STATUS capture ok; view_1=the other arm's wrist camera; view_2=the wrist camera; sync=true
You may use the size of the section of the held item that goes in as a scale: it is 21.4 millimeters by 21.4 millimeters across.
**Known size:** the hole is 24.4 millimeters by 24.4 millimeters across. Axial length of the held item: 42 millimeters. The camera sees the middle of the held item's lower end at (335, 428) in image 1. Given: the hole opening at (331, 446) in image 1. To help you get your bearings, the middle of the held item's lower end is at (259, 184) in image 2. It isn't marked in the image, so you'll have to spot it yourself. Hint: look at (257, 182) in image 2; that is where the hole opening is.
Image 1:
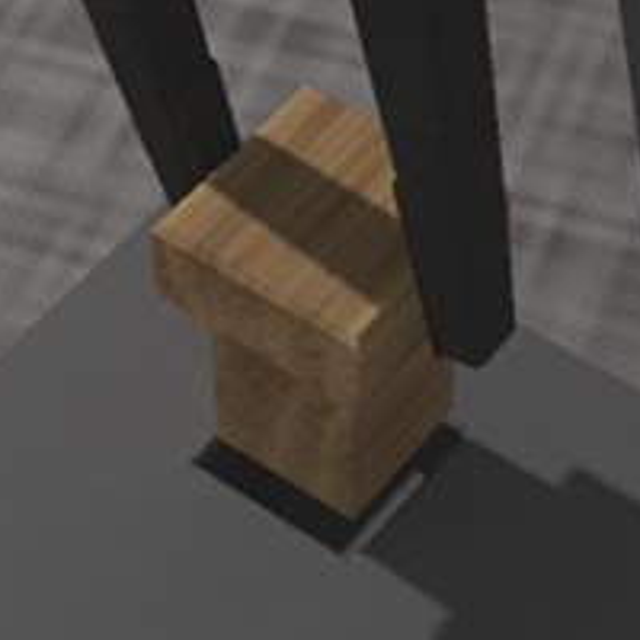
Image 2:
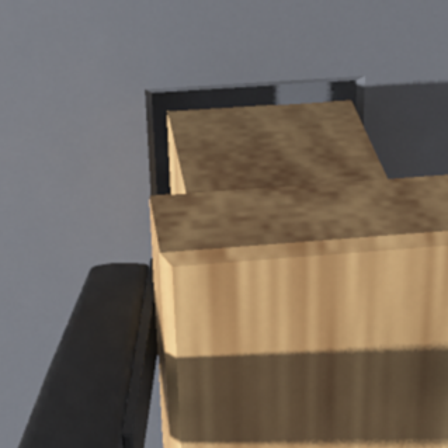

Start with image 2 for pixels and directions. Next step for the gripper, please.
It's lined up and straight, so guide it straight in.
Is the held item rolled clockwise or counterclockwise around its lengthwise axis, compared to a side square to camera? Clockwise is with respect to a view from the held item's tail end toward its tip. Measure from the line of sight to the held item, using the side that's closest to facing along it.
clockwise
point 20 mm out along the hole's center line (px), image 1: (329, 346)
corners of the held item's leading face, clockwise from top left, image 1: (321, 347), (439, 415), (350, 514), (230, 440)
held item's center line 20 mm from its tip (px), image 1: (333, 326)
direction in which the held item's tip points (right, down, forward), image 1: [0.01, 0.72, 0.69]
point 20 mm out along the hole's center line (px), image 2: (283, 263)
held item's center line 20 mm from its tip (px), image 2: (285, 267)
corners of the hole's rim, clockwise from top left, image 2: (151, 95), (358, 82), (353, 261), (161, 276)
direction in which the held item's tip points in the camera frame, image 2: [-0.18, -0.56, 0.81]
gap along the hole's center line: 3 mm
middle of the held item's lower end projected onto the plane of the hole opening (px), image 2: (256, 174)
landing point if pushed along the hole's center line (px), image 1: (335, 440)
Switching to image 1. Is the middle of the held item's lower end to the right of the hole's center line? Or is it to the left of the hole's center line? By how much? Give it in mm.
1 mm right
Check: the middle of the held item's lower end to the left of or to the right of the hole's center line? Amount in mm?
1 mm right
